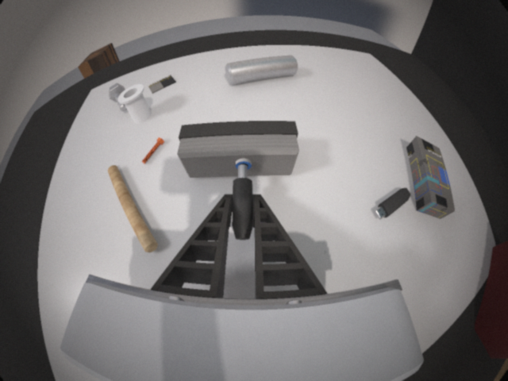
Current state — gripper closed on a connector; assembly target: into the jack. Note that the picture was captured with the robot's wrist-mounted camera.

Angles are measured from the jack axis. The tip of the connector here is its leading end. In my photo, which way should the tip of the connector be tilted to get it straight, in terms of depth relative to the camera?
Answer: Away from the camera
